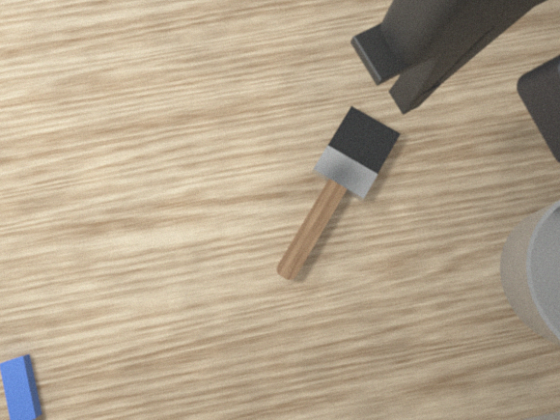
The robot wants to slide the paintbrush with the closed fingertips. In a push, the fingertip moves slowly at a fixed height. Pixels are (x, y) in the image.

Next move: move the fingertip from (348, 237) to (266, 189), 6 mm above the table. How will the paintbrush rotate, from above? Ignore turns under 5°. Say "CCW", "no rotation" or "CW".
CW
